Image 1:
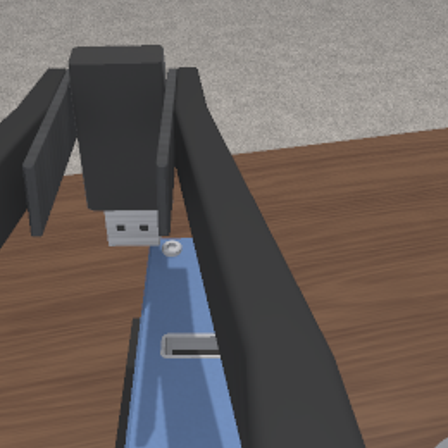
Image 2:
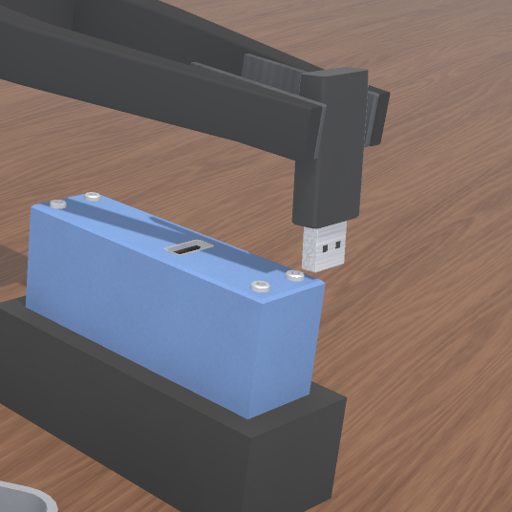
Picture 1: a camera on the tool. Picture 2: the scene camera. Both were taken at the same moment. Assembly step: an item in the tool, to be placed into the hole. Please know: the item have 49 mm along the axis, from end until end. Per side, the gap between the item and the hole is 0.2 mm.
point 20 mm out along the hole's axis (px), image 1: (194, 264)
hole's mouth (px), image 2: (188, 247)
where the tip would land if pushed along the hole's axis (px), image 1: (135, 245)
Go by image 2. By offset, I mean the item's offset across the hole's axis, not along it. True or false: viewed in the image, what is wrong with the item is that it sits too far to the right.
True
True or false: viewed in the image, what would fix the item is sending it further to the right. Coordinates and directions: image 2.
False
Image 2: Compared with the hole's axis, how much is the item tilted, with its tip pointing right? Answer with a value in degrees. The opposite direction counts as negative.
4
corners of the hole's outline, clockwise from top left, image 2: (165, 249), (198, 240), (211, 245), (179, 254)
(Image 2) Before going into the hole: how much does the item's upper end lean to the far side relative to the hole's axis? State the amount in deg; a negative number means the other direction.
4
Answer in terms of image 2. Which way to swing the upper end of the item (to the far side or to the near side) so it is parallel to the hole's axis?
near side
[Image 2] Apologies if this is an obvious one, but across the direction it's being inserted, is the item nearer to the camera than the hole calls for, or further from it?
nearer
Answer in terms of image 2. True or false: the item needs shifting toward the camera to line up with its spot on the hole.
False
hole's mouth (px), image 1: (196, 345)
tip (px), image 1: (135, 239)
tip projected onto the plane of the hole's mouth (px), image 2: (321, 273)
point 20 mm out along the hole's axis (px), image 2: (196, 174)
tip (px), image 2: (322, 266)
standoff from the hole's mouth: 2 mm
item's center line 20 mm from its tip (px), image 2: (327, 189)
